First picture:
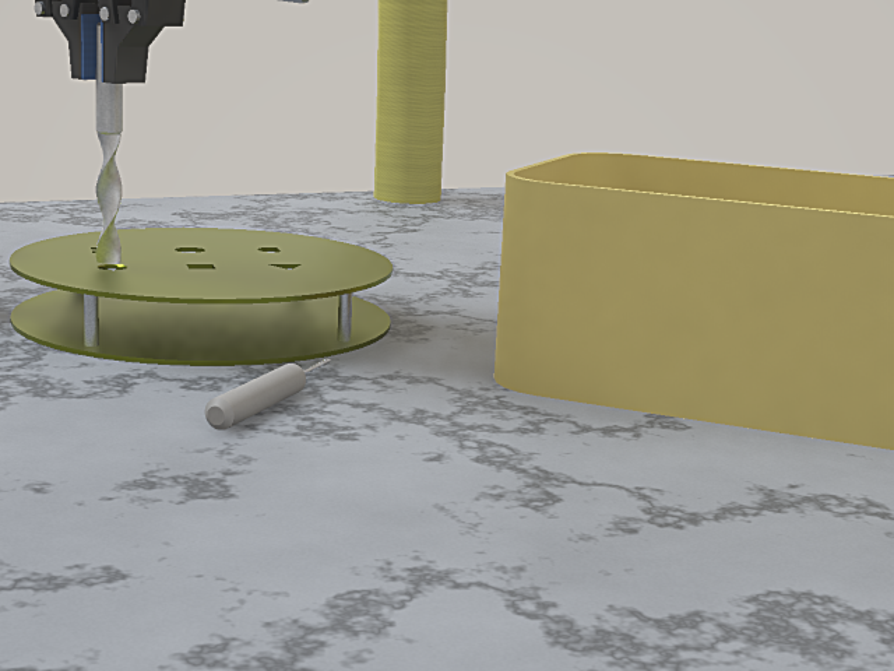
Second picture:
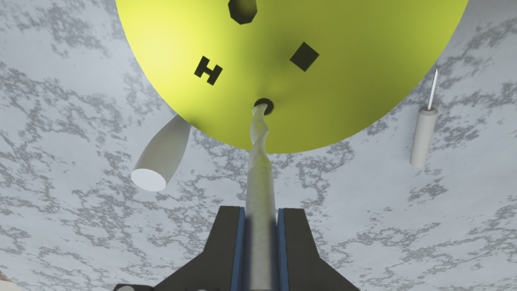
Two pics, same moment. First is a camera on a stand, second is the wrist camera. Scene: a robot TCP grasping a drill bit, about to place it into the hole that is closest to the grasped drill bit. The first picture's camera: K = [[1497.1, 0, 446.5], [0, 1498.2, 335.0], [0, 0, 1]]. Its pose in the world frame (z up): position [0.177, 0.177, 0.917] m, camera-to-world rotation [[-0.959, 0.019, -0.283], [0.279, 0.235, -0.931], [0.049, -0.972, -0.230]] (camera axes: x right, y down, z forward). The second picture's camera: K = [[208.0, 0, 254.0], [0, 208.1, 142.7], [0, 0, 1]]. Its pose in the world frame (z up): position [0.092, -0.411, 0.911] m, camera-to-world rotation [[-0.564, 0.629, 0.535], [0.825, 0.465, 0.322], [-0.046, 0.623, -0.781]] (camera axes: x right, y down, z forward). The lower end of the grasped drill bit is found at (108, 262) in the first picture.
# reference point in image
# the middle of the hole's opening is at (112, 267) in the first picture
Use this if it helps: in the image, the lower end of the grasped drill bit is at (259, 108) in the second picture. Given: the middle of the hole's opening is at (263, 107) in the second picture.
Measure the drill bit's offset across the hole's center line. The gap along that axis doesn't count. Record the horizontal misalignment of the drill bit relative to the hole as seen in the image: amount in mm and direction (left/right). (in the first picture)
1.4 mm left
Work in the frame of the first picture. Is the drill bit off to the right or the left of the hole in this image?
The left
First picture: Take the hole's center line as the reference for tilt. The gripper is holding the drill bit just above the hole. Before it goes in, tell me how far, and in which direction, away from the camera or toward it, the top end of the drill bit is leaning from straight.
2 degrees, toward the camera
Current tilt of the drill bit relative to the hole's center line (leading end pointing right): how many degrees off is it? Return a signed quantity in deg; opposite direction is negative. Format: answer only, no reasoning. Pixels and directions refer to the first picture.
0
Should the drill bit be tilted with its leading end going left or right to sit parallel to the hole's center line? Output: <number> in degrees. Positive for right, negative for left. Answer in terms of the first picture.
0
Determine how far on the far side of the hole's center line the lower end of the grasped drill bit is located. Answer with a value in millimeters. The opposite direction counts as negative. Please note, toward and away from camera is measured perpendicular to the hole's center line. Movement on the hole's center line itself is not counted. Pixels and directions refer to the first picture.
1.9
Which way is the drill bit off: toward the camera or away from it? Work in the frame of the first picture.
Away from the camera, 1.9 mm.
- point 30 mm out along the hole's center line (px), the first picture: (112, 186)
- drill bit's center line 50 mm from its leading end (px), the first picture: (109, 127)
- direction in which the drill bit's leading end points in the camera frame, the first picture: [-0.06, 0.96, 0.26]
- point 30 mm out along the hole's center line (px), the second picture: (263, 140)
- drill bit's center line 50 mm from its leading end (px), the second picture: (260, 177)
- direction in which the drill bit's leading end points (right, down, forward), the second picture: [0.02, -0.63, 0.77]
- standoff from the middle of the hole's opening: 1.3 mm
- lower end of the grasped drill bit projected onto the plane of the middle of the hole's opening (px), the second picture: (259, 106)
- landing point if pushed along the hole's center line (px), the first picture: (108, 266)
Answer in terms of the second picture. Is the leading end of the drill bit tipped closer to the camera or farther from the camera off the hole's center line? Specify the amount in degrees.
closer, 1°
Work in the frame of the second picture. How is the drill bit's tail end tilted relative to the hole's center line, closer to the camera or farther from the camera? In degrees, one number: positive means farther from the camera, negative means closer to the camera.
1
